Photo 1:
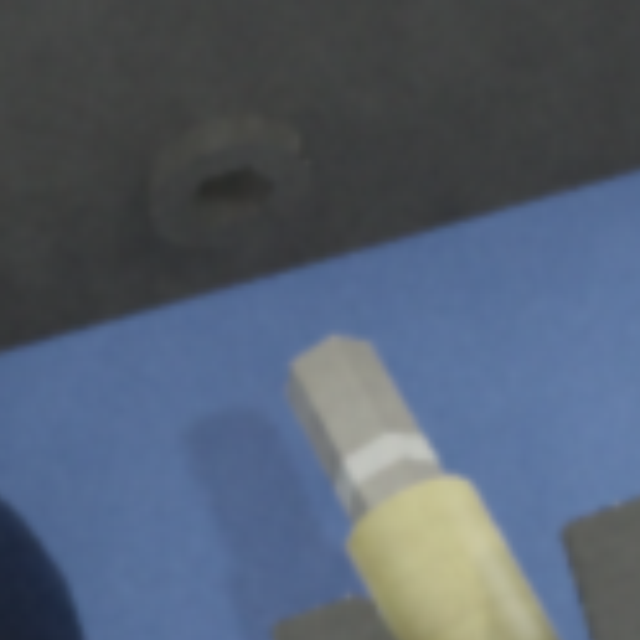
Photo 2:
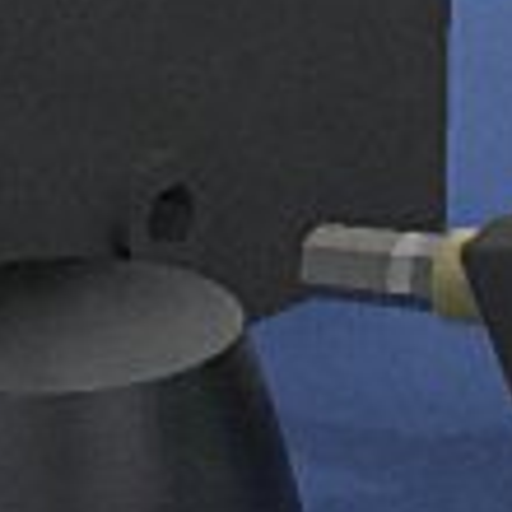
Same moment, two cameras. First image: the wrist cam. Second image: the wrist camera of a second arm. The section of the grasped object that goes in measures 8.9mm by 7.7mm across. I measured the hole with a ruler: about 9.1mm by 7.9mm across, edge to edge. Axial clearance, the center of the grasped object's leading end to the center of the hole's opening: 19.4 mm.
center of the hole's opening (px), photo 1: (229, 197)
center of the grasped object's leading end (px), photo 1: (325, 366)
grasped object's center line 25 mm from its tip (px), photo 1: (442, 580)
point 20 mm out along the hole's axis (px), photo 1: (278, 371)
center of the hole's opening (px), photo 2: (171, 218)
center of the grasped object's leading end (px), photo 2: (316, 261)
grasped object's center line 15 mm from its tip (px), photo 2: (428, 273)
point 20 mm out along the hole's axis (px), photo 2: (296, 253)
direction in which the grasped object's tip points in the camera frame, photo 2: [-0.86, -0.12, 0.50]
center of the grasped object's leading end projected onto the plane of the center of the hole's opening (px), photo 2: (196, 227)
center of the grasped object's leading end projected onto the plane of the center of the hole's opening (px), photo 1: (276, 199)
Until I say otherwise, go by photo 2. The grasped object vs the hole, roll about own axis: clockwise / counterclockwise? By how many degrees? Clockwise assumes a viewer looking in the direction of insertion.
counterclockwise, 15°
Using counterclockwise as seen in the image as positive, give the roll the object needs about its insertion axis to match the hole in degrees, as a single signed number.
-15
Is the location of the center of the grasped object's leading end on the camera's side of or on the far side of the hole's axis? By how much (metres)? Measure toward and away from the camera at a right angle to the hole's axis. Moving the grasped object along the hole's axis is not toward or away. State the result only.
far side, 0.0050 m
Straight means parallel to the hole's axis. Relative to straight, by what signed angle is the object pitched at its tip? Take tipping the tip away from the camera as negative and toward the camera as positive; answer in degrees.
+7°
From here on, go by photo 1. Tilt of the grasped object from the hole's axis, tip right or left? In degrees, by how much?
left, 10°
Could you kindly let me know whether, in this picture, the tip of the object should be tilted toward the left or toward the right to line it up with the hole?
The tip should be tilted toward the right.
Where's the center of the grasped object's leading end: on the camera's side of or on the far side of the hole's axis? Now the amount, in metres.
far side, 0.0027 m
